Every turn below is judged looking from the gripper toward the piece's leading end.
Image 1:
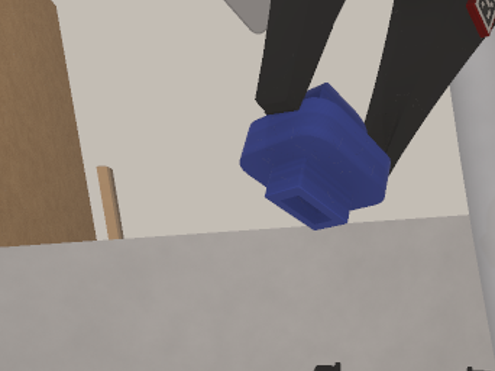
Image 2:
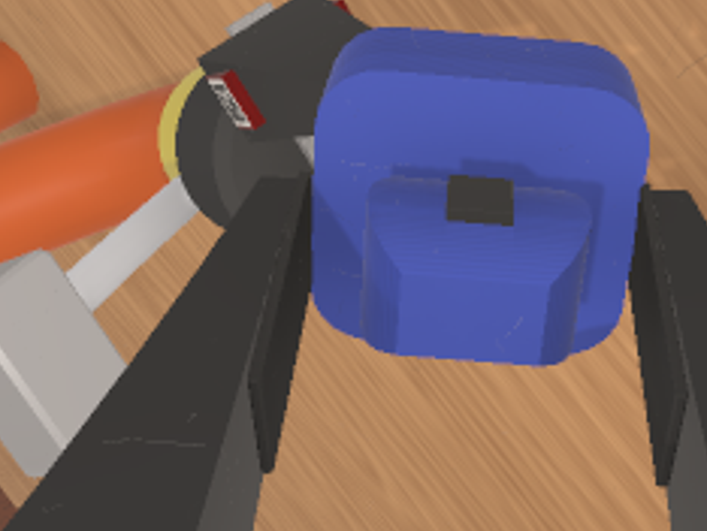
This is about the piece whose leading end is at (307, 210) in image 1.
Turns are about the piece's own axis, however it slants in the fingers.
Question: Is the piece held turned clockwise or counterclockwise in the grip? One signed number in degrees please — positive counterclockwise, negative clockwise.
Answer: -3
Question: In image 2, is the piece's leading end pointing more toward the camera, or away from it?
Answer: away
